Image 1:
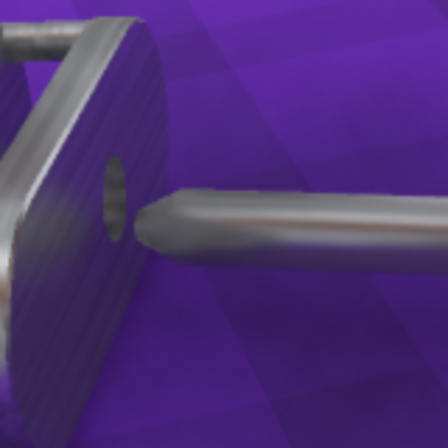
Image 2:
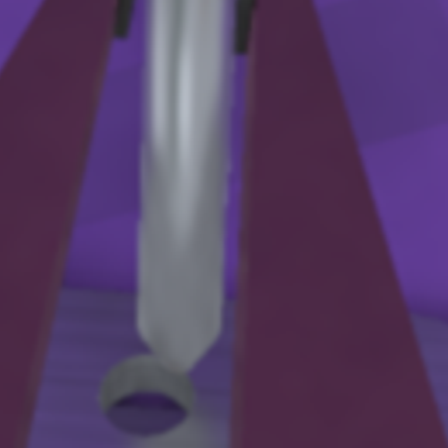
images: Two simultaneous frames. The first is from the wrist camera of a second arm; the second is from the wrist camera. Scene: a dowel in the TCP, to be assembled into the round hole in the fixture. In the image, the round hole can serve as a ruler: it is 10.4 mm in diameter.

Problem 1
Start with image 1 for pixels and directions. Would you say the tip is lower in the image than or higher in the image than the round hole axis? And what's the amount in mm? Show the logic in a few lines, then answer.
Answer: Tip at (138, 225), round hole at (115, 198)
Gap along the axis ≈ 3.3 mm
Pushed straight in, it lands at (111, 225)
Its miss has a component of 26.8 px toward the bottom of the picture
Scale that way ≈ 8.54 px/mm
Offset = 26.8 / 8.54 = 3.1 mm
Answer: Lower, 3.1 mm

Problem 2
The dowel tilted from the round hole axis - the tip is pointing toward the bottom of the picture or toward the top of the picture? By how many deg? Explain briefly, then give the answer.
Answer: Tip at (138, 225)
30 mm back along its center line: (394, 234)
If it were straight, that would be at (394, 224)
The difference has a component of 10.2 px toward the bottom of the picture
At about 8.9 px/mm, that's 10.2 / 8.9 = 1.1 mm
Its tail end leans asin(1.1 / 30) = 2° that way, so its tip points toward the top of the picture
Answer: Up, 2 deg

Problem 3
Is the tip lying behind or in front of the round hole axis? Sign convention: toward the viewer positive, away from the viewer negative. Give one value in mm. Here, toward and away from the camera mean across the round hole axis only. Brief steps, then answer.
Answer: Image 1: tip at (138, 225), round hole at (115, 198)
Image 2: tip at (177, 360), round hole at (146, 394)
Let g be the gap along the axis, d the offset away from image 1's camera, and s the offset downward in image 1
s ≈ 3.1 mm
In image 1 it looks 2.7 mm out along the axis: 0.97 g + 0.26 d = 2.7
In image 2 it looks 3.3 mm across the axis (right is positive): -0.84 d + 0.55 s = 3.3
Solving: g = 3.3 mm, d = -1.9 mm
Answer: 1.9
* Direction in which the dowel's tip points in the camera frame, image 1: [-0.97, -0.06, 0.21]
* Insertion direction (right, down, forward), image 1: [-0.97, -0.03, 0.23]
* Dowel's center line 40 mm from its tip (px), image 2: (189, 46)
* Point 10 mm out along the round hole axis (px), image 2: (147, 325)
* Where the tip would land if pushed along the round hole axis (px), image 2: (177, 382)
